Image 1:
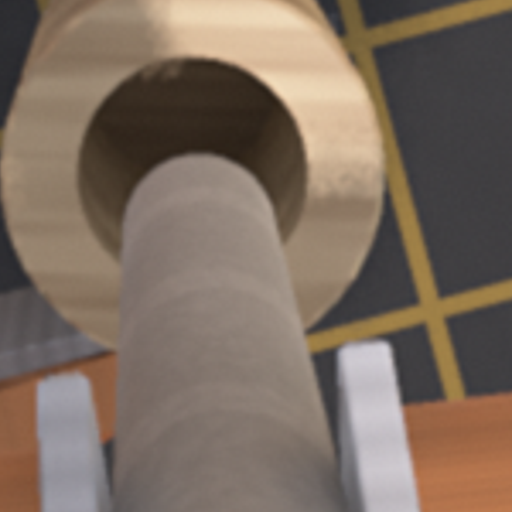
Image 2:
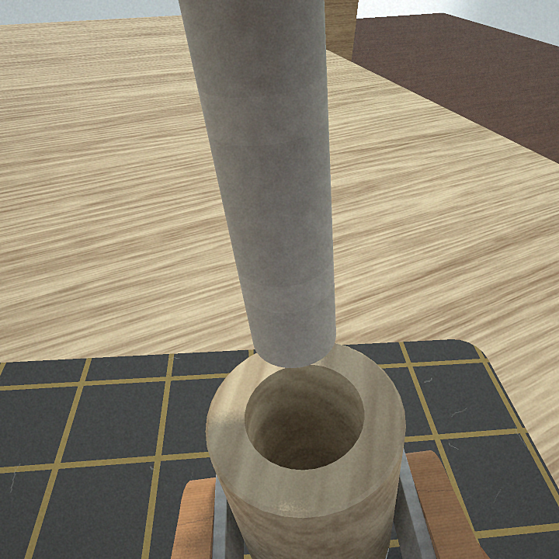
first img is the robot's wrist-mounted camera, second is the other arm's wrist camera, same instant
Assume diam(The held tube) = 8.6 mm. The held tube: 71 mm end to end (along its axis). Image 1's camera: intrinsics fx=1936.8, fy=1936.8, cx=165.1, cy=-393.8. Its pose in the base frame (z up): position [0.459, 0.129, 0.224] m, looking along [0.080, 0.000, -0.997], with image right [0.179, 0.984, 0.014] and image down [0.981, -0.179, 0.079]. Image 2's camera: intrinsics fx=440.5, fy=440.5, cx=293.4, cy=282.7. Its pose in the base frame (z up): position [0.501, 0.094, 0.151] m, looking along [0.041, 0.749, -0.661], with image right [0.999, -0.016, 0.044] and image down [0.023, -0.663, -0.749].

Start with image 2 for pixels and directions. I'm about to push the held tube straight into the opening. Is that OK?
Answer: Yes. It's lined up and straight, so slide it straight in.
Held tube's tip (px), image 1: (199,232)
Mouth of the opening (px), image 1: (192,173)
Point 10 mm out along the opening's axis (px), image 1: (197,214)
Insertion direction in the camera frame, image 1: [-0.01, 0.05, 1.00]
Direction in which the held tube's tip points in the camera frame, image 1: [-0.01, 0.05, 1.00]
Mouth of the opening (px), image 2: (303,411)
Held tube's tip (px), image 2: (294,334)
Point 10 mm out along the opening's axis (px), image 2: (297,359)
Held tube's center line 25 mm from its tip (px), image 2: (261,78)
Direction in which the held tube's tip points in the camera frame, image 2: [0.09, 0.76, 0.65]
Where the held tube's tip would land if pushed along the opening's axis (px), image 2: (303,411)
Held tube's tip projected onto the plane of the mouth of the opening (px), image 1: (192,173)
